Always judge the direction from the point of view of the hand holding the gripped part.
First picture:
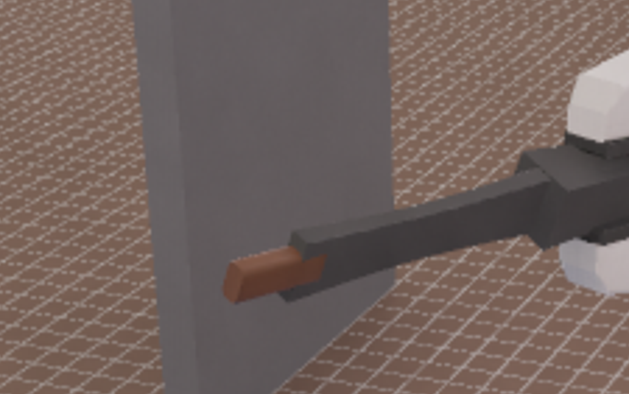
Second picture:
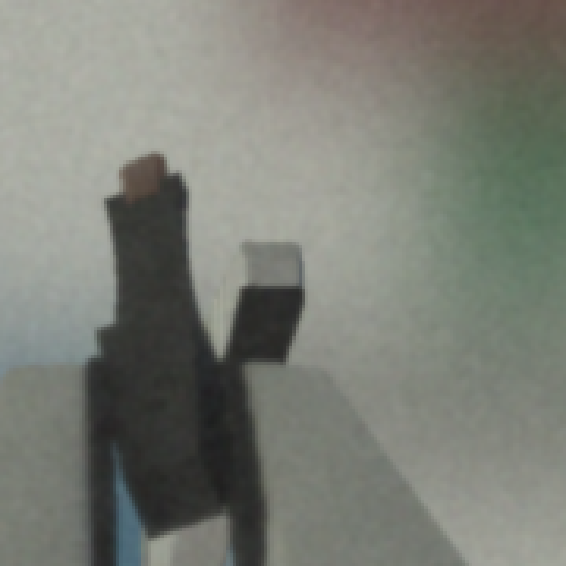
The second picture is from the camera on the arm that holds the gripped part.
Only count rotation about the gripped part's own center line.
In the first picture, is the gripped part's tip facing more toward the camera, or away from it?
Toward
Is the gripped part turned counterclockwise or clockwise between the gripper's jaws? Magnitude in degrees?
Counterclockwise, 21.8 deg
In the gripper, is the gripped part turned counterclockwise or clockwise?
Counterclockwise
